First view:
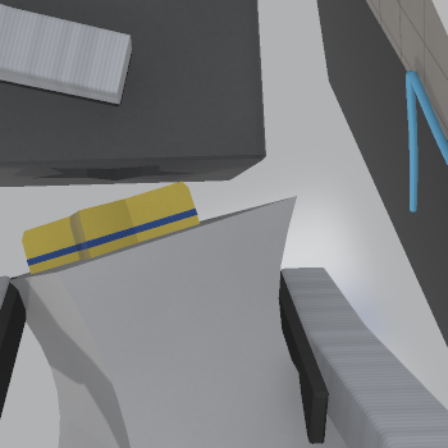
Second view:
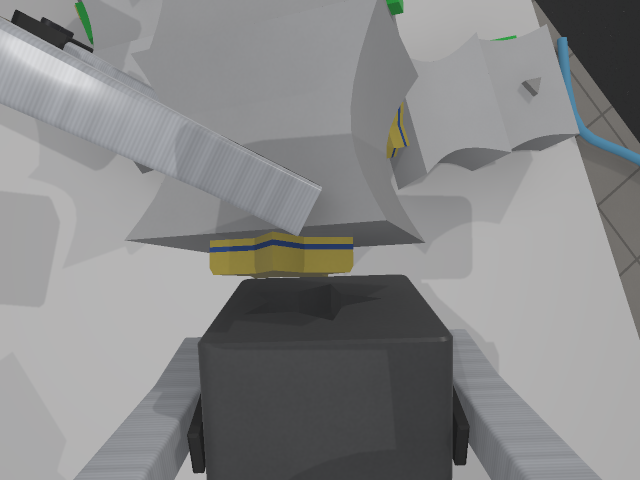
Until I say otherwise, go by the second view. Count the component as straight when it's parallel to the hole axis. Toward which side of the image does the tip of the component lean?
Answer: Left

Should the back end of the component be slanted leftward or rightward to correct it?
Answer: It should be slanted leftward.

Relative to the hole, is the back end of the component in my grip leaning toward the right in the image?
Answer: Yes

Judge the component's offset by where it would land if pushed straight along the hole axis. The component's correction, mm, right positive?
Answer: 5 mm

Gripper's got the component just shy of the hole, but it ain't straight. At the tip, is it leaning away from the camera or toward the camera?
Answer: Toward

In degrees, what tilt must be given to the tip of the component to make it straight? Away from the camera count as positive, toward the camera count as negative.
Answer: +15°
